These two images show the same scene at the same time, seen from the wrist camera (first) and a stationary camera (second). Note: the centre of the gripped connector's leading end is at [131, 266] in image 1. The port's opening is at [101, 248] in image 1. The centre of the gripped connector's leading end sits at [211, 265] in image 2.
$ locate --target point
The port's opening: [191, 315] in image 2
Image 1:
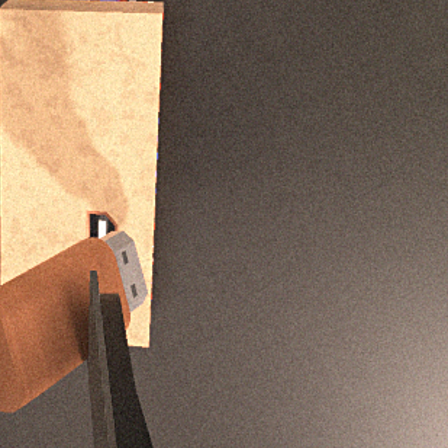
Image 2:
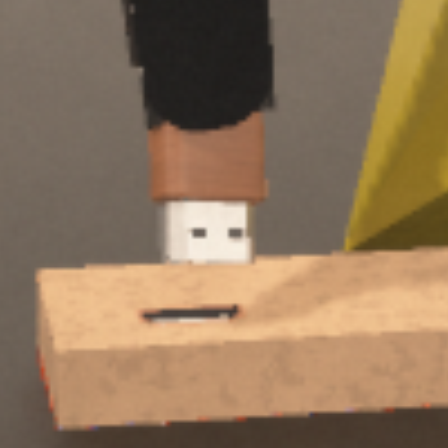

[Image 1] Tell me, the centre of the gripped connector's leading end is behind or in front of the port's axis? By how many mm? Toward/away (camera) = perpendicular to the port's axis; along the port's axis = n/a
In front, 2.6 mm
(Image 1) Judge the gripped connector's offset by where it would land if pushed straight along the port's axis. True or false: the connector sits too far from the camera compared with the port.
False
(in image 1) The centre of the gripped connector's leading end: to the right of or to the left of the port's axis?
Right
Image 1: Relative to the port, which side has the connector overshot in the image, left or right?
Right
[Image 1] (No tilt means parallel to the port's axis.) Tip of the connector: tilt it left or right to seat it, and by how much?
Left by 29°
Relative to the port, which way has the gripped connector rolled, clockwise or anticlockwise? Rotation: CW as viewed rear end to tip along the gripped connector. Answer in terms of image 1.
Anticlockwise
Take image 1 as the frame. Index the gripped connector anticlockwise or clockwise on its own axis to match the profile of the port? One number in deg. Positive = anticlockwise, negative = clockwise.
-20
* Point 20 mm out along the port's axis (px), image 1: [92, 299]
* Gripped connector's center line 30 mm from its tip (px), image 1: [31, 331]
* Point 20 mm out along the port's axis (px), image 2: [191, 188]
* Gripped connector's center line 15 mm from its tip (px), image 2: [207, 161]
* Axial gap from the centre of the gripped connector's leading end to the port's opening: 10.5 mm
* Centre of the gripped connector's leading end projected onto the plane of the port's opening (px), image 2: [211, 332]
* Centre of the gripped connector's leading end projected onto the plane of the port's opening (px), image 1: [134, 241]
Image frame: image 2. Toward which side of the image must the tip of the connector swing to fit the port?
Left
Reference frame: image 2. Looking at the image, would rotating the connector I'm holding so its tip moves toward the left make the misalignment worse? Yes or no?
No
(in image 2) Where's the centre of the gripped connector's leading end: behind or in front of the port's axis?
In front
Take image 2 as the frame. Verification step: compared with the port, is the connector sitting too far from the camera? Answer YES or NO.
NO
